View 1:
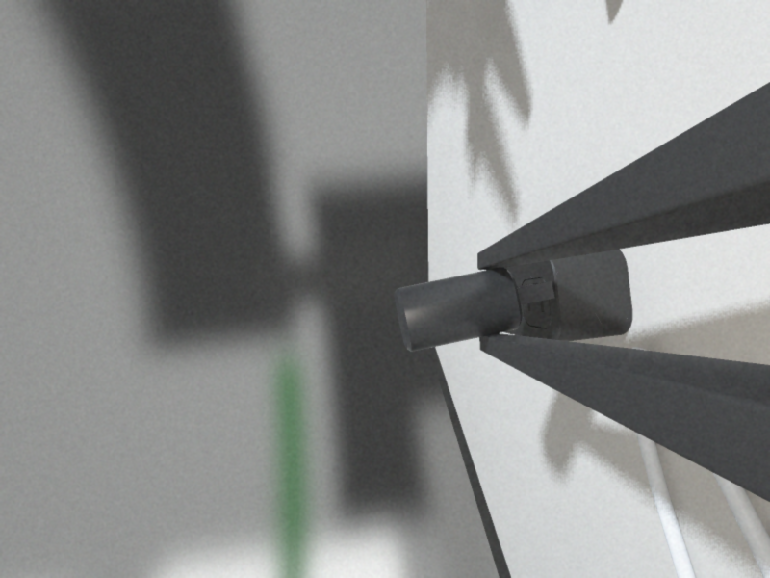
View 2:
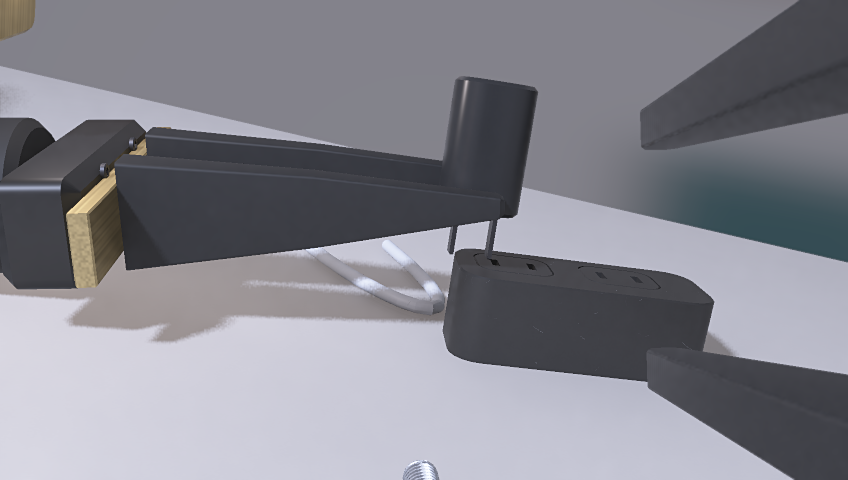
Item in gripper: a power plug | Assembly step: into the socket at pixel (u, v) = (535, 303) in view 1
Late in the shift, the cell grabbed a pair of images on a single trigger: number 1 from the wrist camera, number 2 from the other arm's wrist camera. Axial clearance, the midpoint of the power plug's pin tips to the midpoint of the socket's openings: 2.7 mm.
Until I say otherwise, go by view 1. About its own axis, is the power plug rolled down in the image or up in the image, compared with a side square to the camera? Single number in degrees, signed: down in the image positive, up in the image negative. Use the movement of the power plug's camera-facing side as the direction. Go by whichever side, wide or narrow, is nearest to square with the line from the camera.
4
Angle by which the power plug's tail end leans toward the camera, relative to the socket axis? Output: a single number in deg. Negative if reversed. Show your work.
If it were straight, the power plug would be seen about 64° from end-on
It's seen about 65° from end-on
Its tail end leans 65 - 64 = 1° away from the camera, so its tip points toward the camera
So: -1
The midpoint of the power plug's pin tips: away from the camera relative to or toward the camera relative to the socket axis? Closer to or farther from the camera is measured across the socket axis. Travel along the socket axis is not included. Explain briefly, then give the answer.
View 1: tip at (545, 289), socket at (535, 303)
View 2: tip at (468, 255), socket at (513, 264)
Let g be the gap along the axis, d the offset away from view 1's camera, and s the offset downward in view 1
s ≈ -4.8 mm
In view 1 it looks -4.4 mm out along the axis: 0.91 g + 0.41 d + 0.01 s = -4.4
In view 2 it looks -15.0 mm across the axis (right is positive): 0.97 d - 0.24 s = -15.0
Solving: g = 2.7 mm, d = -16.7 mm
So: toward
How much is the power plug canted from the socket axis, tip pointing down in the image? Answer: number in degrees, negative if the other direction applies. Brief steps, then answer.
Tip at (545, 289)
50 mm back along its center line: (419, 316)
If it were straight, that would be at (417, 304)
The difference has a component of 11.9 px down in the image
At about 2.62 px/mm, that's 11.9 / 2.62 = 4.5 mm
Its tail end leans asin(4.5 / 50) = 5° that way, so its tip points up in the image
So: -5
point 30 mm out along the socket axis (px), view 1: (466, 310)
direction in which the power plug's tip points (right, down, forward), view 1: [0.98, -0.20, 0.03]
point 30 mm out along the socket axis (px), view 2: (528, 178)
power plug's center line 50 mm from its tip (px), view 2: (493, 105)
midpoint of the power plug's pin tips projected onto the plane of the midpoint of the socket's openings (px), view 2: (467, 263)
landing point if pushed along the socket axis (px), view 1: (552, 289)
